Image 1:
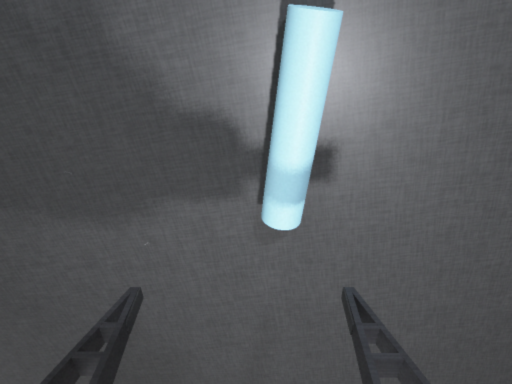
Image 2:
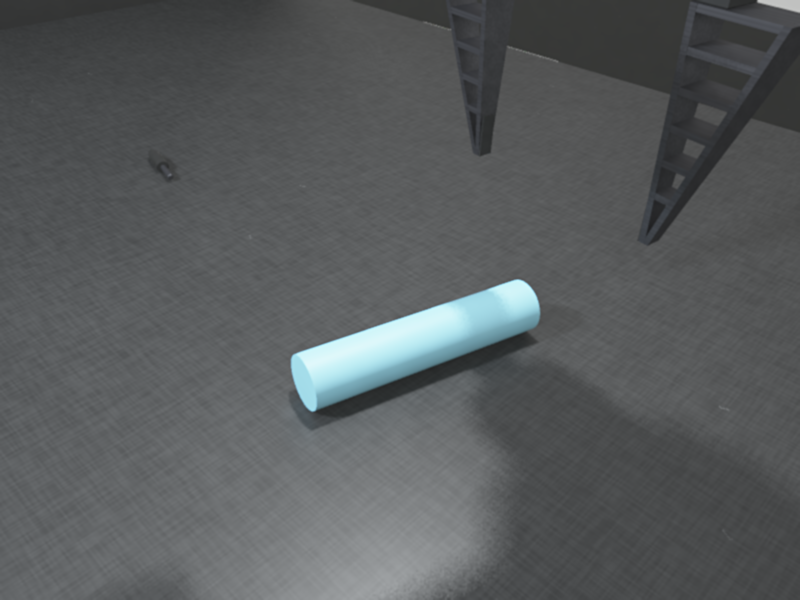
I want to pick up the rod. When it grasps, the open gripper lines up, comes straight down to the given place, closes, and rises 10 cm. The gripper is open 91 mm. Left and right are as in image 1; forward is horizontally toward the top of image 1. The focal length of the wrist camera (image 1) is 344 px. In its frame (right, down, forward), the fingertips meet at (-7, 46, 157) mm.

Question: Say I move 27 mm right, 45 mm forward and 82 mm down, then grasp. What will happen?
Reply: It's held firmly, and lifts cleanly.

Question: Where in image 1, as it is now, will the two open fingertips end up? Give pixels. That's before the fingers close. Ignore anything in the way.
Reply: (215, 132) and (370, 131)

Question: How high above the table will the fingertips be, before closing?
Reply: 11 mm

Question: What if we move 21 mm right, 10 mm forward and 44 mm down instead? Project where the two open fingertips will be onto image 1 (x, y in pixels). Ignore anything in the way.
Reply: (200, 218) and (366, 218)

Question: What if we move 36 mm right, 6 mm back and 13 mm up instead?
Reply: (218, 326) and (429, 326)

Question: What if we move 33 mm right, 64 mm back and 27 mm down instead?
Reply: (226, 330) and (373, 331)

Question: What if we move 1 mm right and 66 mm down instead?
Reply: (176, 209) and (322, 209)

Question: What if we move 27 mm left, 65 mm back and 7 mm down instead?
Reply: (119, 361) and (277, 362)

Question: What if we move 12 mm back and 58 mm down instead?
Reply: (173, 233) and (320, 233)
